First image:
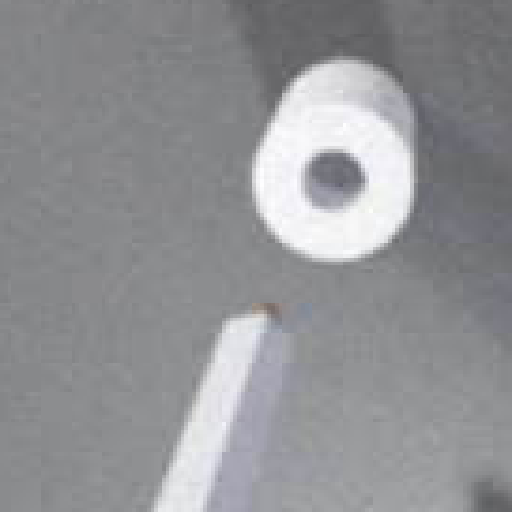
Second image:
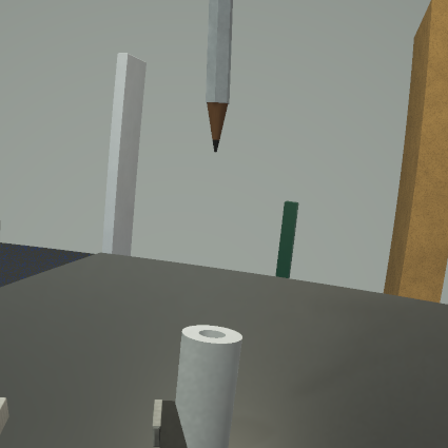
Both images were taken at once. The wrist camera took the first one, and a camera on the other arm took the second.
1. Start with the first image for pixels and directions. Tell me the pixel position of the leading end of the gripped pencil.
(269, 306)
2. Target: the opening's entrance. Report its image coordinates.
(333, 181)
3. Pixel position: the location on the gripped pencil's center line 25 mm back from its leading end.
(249, 366)
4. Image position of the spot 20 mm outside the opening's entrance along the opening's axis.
(327, 205)
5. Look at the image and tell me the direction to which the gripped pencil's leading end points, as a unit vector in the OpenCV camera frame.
[0.00, -0.38, 0.92]
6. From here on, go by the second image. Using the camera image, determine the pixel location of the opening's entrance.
(212, 333)
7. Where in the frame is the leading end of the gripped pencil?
(215, 152)
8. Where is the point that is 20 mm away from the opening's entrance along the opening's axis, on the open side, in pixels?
(217, 283)
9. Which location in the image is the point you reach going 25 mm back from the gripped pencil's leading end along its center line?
(218, 85)
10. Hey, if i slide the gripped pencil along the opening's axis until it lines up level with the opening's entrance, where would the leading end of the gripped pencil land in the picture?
(197, 331)
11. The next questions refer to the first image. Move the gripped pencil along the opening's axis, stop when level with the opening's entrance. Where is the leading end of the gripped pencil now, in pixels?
(301, 204)
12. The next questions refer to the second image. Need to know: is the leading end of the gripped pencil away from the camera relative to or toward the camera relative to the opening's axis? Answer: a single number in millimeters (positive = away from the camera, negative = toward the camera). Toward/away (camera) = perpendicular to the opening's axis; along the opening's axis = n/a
+2
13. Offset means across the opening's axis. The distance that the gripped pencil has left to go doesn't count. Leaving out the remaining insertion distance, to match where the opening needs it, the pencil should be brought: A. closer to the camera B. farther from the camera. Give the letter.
A
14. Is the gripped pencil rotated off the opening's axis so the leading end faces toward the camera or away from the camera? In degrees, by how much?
0.8° away
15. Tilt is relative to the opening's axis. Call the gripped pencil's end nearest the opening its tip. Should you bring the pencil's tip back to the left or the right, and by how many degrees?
The left, 3.1°
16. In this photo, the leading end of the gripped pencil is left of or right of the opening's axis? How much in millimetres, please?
6 mm left
